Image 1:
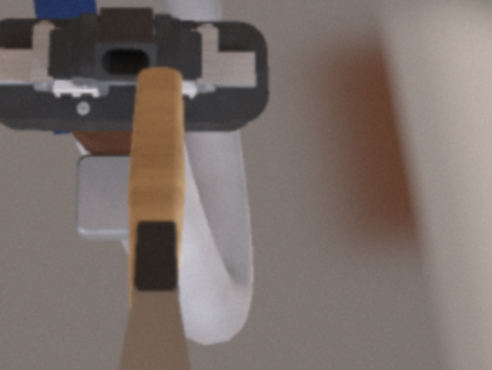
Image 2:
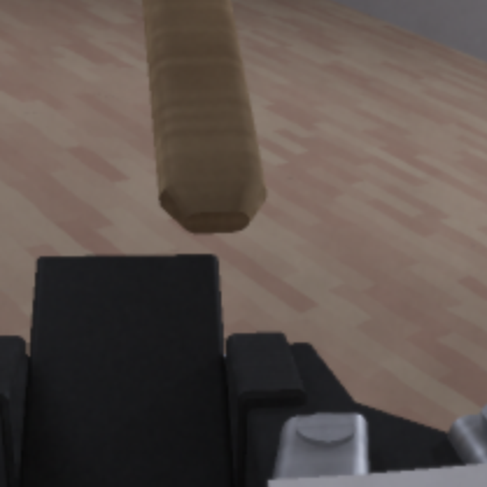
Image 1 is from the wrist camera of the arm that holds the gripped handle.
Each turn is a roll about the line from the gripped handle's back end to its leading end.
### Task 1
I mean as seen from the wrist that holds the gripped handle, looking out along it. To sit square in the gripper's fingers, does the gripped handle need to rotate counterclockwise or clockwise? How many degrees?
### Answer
0.0°
